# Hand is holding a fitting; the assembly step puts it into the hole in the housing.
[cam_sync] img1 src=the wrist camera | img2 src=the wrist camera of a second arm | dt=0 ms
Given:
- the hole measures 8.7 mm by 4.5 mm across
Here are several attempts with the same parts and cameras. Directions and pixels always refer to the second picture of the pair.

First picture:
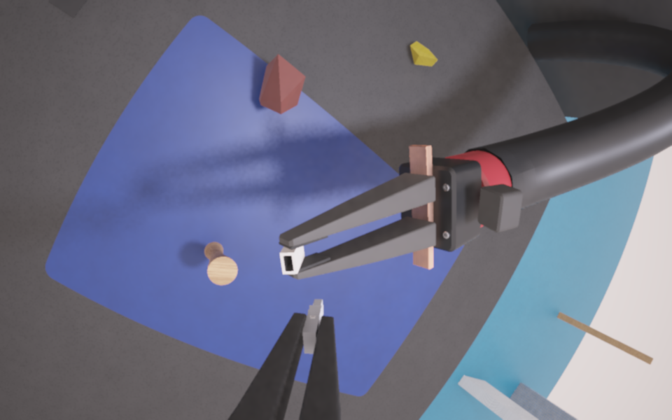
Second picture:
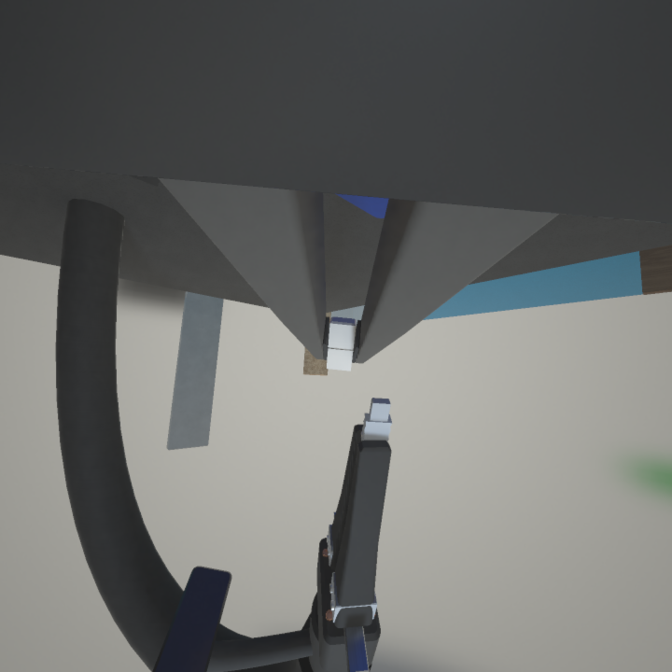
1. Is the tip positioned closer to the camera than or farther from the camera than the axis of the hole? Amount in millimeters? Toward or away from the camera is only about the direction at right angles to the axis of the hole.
closer, 12.2 mm

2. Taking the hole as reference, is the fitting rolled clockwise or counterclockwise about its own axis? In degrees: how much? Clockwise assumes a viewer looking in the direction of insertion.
clockwise, 4°

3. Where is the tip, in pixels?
(381, 400)

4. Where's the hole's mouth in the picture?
(338, 366)

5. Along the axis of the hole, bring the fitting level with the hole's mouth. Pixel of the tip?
(383, 386)

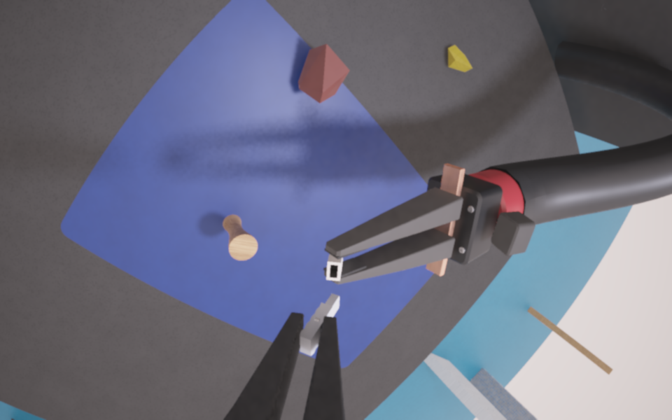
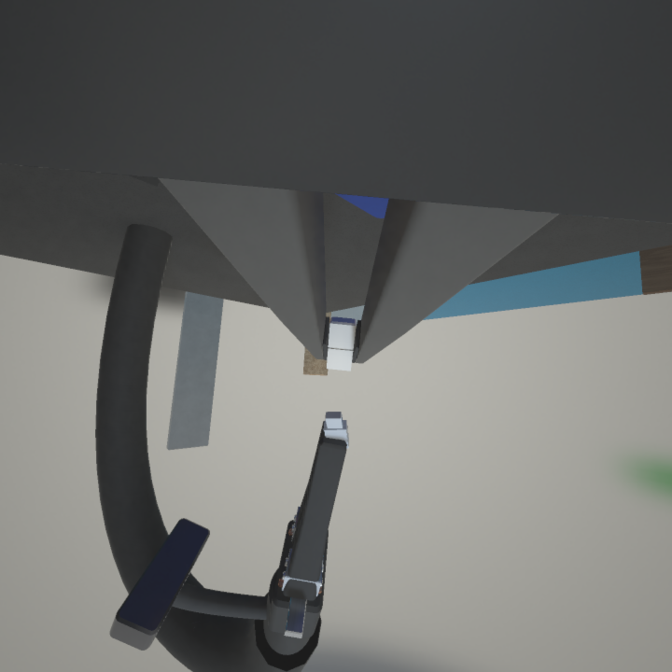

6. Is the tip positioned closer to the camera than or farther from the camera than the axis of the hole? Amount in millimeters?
closer, 3.3 mm

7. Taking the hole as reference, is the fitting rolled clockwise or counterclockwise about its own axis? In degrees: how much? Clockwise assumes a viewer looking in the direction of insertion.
clockwise, 1°

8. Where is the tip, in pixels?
(333, 415)

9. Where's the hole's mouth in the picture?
(338, 366)

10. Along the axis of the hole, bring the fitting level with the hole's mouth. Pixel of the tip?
(337, 369)

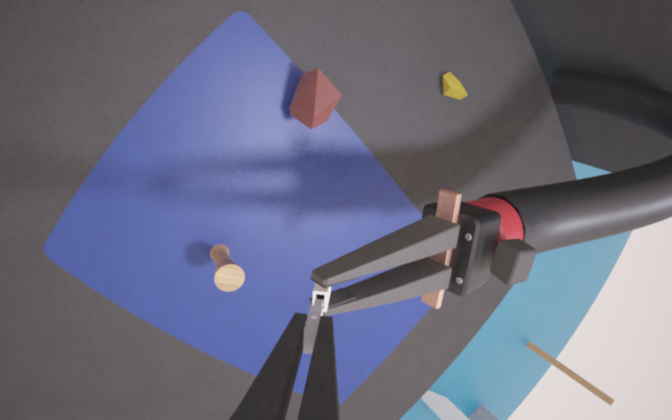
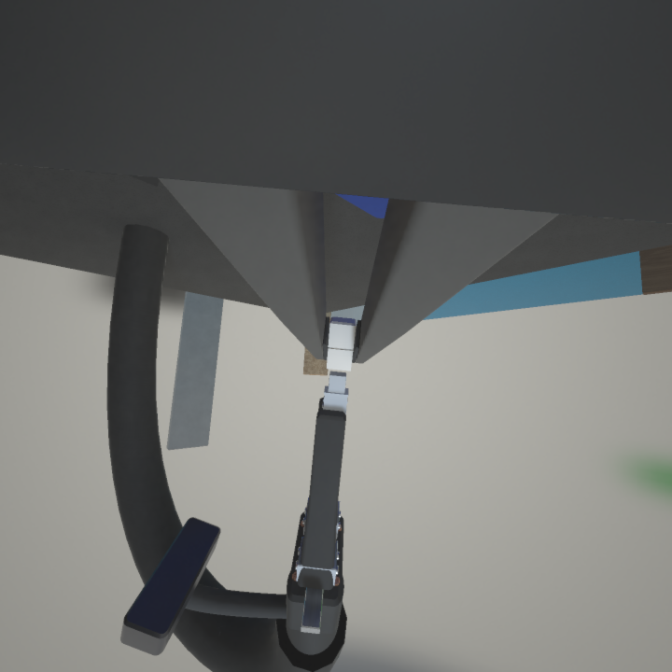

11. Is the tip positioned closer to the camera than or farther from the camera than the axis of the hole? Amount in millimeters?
0.0 mm

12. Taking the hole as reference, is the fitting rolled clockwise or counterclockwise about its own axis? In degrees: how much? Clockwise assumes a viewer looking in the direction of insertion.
0°

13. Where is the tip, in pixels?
(338, 373)

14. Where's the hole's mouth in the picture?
(338, 366)

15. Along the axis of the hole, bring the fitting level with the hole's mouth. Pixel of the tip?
(338, 366)

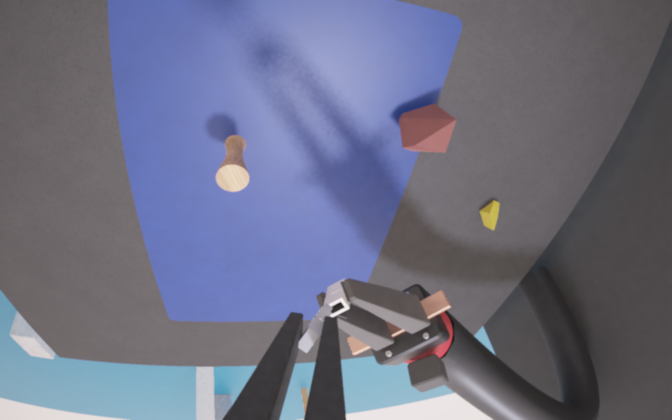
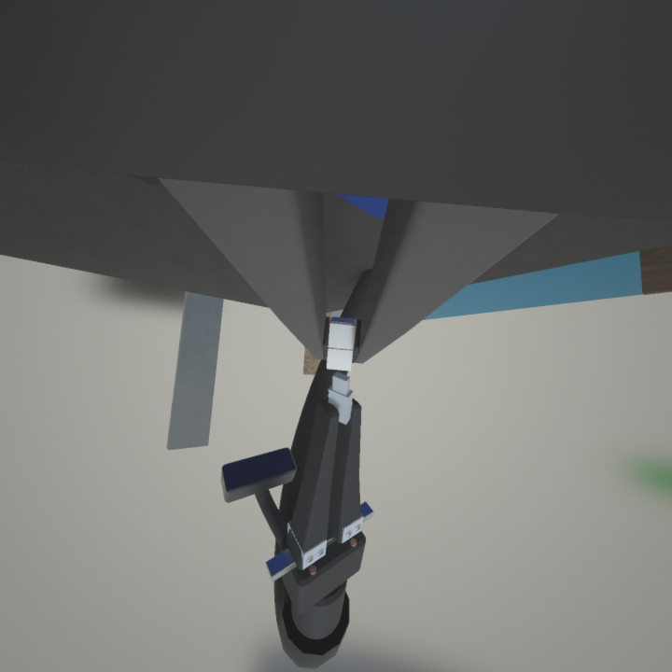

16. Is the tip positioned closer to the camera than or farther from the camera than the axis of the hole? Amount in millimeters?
farther, 5.8 mm

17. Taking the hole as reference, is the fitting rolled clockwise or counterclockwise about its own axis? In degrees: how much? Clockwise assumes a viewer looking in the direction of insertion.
counterclockwise, 26°

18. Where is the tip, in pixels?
(341, 376)

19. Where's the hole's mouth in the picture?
(338, 366)

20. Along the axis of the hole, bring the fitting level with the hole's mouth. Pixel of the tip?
(343, 360)
